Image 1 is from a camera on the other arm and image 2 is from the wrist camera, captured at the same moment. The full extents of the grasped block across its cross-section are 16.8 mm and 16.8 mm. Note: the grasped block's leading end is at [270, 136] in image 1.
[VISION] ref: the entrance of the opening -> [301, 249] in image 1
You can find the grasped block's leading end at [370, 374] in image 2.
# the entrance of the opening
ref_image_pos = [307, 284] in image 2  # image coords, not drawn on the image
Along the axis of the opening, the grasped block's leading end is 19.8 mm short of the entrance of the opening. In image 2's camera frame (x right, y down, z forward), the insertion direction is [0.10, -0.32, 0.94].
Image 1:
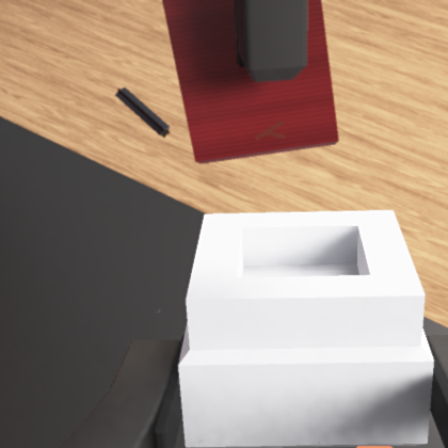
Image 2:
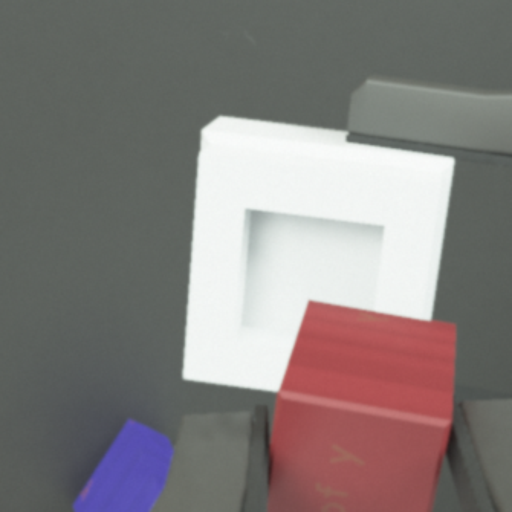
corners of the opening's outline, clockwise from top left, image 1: [241, 227], [358, 225], [370, 275], [236, 277]
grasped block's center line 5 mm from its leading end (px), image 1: [264, 97]
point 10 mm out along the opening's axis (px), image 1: [301, 185]
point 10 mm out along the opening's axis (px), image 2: [298, 306]
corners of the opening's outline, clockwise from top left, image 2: [244, 207], [385, 225], [368, 358], [232, 340]
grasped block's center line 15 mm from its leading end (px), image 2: [358, 441]
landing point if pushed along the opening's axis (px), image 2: [378, 323]
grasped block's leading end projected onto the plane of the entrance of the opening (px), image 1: [273, 279]

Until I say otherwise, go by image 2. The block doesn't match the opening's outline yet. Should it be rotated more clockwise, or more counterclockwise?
It should be rotated more counterclockwise.

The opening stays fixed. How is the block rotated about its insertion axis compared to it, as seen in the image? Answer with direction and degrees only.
clockwise 2 degrees

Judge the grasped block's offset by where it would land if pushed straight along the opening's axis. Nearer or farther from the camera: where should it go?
nearer

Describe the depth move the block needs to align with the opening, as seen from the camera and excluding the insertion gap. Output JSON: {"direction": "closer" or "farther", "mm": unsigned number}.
{"direction": "closer", "mm": 2.7}

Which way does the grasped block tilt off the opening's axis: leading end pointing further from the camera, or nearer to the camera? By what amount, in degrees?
8° nearer

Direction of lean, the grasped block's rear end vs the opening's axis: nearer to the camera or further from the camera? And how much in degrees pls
8° further

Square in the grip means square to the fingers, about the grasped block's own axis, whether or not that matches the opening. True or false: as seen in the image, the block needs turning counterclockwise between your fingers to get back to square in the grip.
True

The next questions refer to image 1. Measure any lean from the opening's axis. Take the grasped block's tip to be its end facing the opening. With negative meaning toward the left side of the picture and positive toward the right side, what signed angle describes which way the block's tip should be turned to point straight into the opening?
-8°

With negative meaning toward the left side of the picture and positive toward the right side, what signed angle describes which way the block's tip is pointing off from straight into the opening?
+8°
